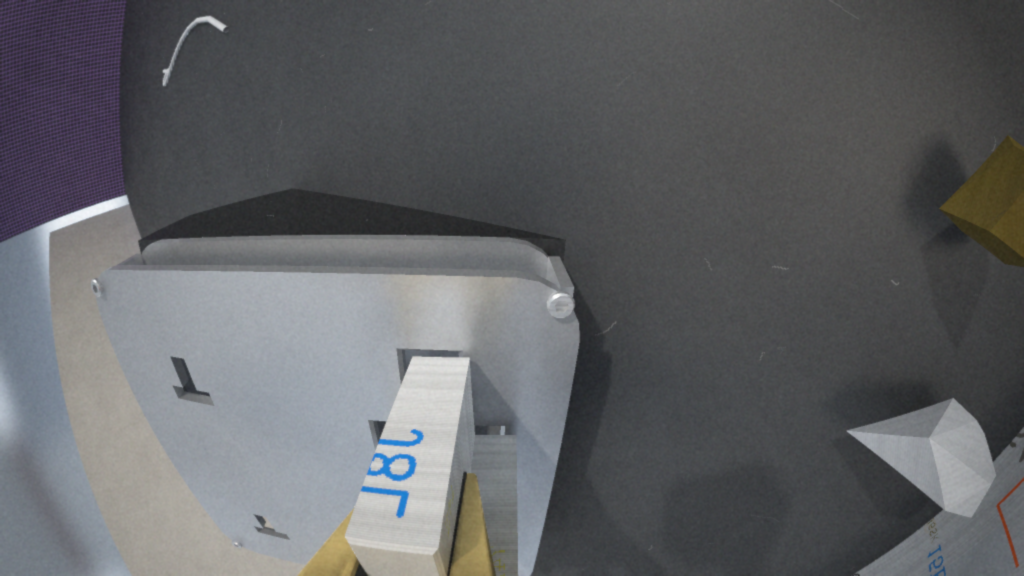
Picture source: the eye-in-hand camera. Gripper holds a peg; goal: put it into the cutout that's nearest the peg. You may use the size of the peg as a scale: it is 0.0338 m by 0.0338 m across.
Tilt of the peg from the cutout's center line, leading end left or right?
right
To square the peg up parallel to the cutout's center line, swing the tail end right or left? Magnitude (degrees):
4 degrees right
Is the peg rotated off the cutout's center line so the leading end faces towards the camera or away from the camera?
away
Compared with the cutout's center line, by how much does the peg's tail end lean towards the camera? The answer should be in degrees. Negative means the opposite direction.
+2
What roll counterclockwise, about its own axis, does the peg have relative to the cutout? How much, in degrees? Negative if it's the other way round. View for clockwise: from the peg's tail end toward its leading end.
+3
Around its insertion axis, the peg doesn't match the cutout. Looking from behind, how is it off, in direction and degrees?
Counter-clockwise by 3°
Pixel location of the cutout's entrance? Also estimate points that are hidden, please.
(433, 409)
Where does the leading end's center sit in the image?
(447, 413)
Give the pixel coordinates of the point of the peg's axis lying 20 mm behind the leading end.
(435, 473)
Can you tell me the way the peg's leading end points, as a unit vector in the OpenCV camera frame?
[0.00, -0.38, 0.93]
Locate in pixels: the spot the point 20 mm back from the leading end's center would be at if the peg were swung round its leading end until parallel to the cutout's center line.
(441, 476)
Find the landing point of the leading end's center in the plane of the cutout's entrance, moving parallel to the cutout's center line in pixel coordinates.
(448, 409)
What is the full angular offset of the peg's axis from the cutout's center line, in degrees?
4
